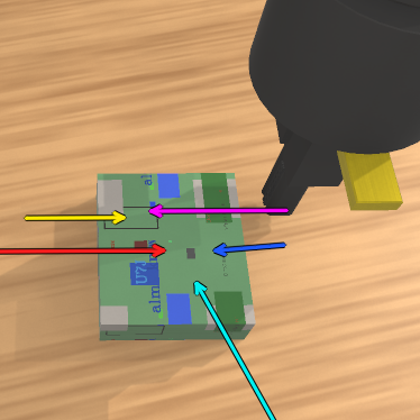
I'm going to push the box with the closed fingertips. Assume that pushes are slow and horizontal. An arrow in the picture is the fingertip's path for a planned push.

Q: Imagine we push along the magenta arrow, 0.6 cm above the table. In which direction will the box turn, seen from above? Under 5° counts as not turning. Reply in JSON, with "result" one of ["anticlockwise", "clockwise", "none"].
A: {"result": "anticlockwise"}

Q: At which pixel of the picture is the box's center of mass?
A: (168, 254)

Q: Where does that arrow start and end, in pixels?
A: From (286, 210) to (151, 211)
